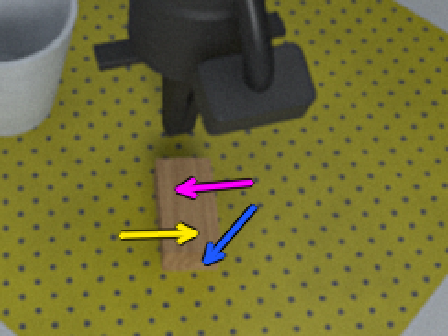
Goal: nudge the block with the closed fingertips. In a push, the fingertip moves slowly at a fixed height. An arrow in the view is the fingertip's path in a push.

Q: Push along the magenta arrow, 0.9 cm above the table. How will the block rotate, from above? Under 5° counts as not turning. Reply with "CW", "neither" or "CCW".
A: CCW
